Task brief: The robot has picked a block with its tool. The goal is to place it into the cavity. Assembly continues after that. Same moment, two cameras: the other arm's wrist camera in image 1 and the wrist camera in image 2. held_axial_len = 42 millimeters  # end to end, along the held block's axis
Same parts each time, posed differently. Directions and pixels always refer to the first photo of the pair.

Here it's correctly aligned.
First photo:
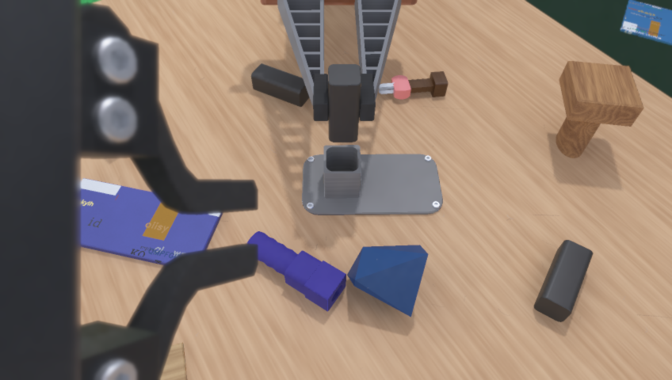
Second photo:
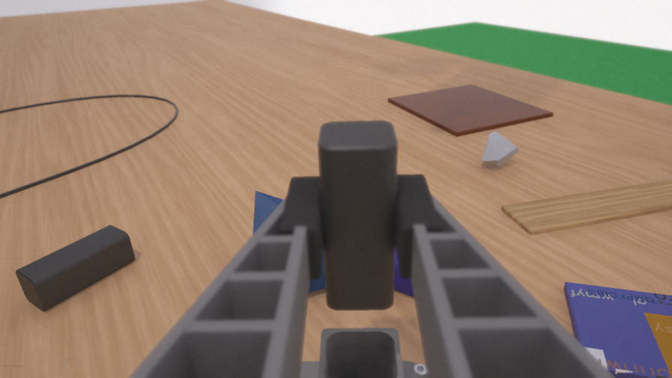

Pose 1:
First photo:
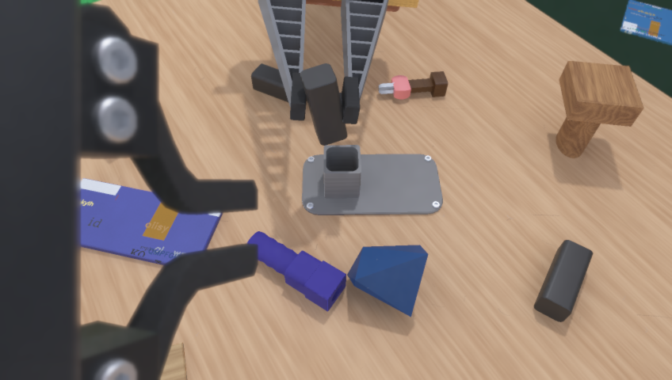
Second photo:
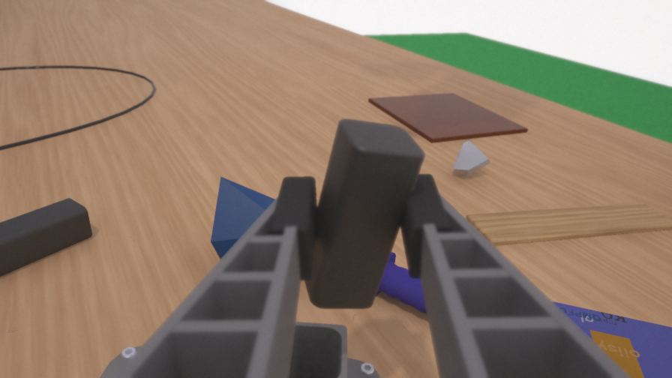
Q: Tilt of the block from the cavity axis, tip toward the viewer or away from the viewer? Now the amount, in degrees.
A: 0 degrees

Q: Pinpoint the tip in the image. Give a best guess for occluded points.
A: (331, 133)

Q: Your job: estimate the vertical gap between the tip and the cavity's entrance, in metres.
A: 0.0231 m
